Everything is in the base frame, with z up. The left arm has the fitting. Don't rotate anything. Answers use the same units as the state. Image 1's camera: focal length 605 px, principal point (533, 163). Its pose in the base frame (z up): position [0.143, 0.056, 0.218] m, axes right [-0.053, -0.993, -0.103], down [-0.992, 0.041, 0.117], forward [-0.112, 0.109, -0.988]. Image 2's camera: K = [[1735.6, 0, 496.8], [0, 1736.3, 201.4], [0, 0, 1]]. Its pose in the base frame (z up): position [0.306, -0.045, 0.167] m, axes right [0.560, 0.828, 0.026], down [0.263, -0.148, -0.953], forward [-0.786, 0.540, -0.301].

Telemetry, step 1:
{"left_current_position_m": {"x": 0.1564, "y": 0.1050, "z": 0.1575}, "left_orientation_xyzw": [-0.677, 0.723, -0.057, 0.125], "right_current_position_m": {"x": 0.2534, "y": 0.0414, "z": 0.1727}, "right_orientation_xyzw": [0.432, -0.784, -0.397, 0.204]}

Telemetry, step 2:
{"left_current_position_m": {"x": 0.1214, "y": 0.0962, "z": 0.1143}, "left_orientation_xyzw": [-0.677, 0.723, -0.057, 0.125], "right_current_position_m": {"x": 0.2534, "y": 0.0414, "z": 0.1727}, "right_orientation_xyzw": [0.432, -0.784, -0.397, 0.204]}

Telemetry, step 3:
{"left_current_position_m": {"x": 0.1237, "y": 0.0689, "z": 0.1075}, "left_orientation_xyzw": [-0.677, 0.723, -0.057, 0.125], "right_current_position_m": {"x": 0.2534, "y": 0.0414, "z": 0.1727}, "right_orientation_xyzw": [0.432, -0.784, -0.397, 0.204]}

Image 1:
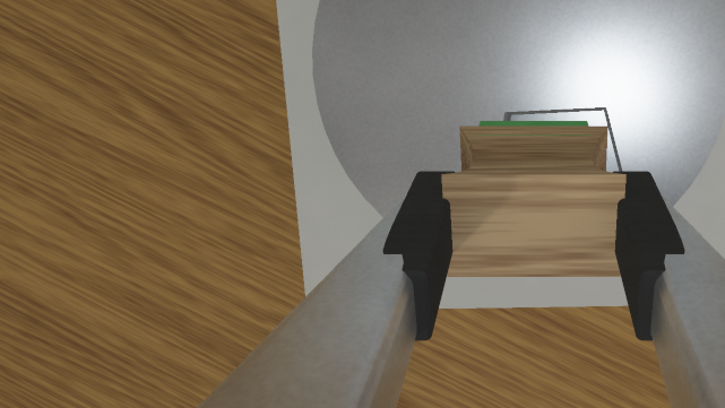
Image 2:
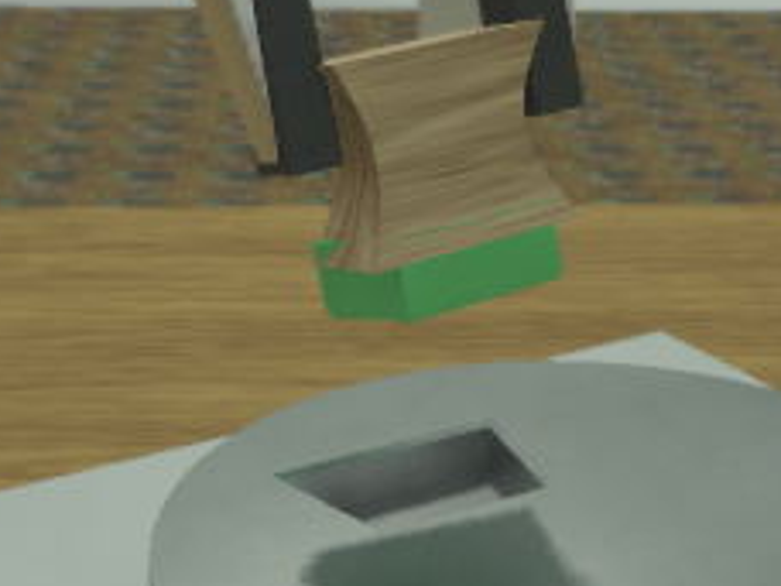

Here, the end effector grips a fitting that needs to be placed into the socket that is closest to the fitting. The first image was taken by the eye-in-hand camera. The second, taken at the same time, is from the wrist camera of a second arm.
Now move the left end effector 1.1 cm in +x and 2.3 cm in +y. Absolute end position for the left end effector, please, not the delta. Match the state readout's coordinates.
{"x": 0.1347, "y": 0.0919, "z": 0.1075}

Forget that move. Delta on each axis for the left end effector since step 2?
{"x": 0.0023, "y": -0.0273, "z": -0.0068}

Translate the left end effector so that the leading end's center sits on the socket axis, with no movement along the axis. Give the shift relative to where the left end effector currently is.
{"x": -0.0015, "y": -0.0033, "z": 0.0000}
